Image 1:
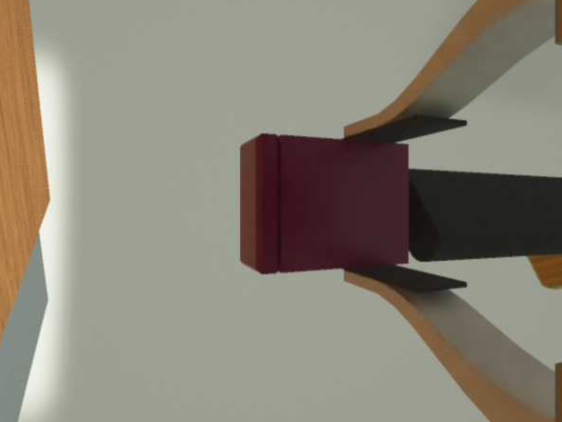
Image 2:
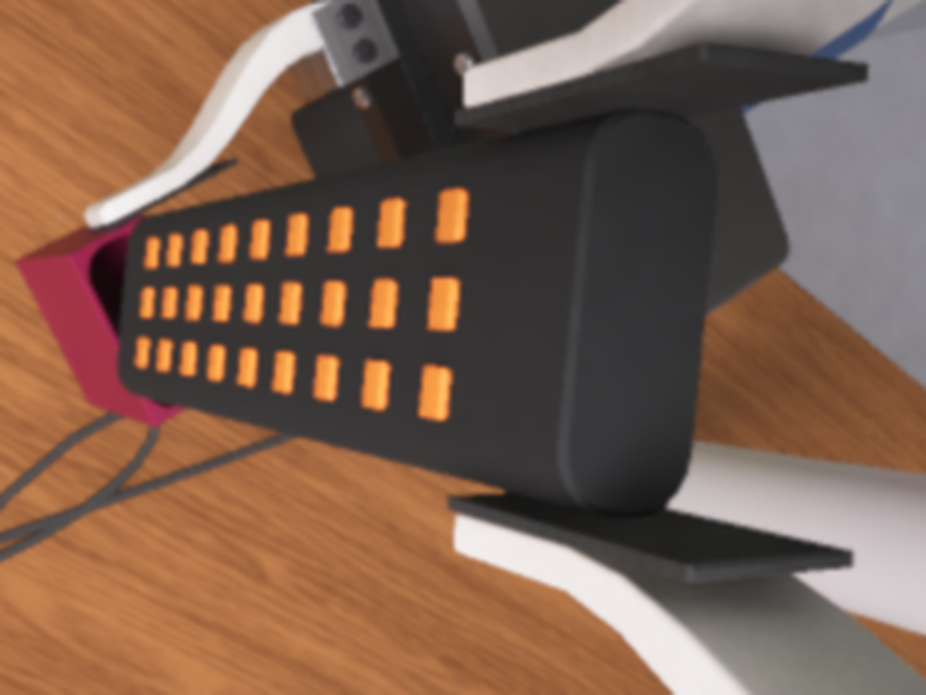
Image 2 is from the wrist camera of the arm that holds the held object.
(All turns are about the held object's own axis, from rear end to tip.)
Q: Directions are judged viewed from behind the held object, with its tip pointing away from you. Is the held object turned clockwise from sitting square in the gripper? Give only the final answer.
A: yes
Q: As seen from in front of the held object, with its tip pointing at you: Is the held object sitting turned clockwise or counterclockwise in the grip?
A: counterclockwise
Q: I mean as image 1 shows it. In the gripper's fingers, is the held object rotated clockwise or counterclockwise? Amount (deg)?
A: counterclockwise, 5°
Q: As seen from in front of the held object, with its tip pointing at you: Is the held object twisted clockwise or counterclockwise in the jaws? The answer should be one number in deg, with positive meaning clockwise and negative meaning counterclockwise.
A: -5
